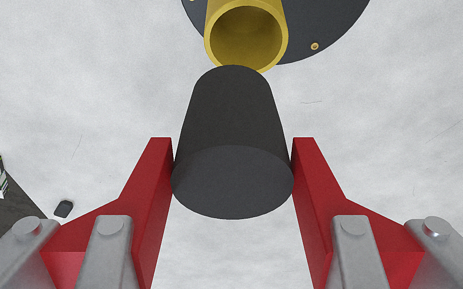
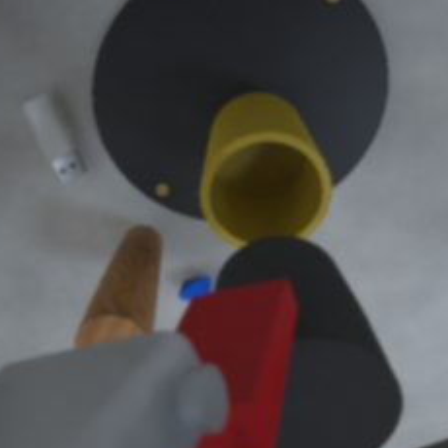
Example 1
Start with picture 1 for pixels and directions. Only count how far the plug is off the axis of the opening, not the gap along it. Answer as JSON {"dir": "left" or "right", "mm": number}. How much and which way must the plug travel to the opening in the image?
{"dir": "right", "mm": 6.1}

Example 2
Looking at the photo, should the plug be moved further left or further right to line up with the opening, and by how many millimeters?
Further right, 6.1 mm

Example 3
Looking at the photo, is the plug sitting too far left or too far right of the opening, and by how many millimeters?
Too far left, 6.1 mm

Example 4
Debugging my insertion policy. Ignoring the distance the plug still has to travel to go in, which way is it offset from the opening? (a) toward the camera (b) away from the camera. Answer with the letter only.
a

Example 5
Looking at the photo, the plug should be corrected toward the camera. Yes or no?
No

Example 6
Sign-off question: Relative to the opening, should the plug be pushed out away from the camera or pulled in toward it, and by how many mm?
Out away from the camera, 2.1 mm
